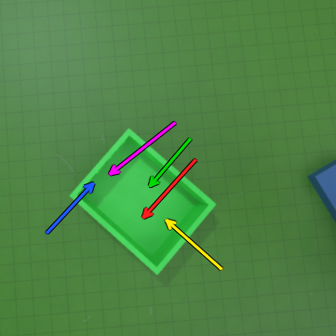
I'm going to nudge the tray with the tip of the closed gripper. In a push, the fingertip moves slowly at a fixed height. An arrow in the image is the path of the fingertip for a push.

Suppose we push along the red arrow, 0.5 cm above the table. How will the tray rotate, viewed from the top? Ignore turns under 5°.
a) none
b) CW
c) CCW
b
